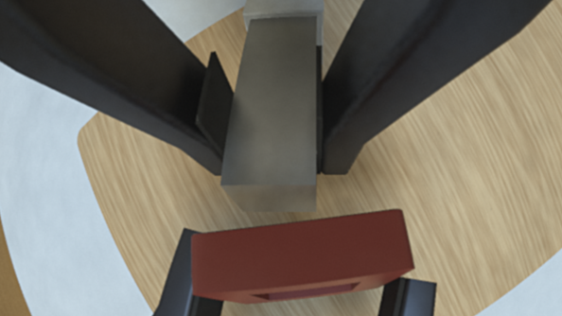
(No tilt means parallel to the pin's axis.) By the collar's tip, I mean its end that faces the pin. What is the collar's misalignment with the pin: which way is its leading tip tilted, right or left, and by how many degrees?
Left, 6.7 degrees
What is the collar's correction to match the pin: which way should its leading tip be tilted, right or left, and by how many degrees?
Right, 6.7 degrees
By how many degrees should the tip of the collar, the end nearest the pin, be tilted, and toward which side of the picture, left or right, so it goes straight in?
6.7° to the right
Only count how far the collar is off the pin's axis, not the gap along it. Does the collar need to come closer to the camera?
Yes.
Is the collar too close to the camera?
No.
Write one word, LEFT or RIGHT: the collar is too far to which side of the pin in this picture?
RIGHT
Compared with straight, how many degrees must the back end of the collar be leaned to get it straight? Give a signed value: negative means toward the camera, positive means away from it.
+4.9°
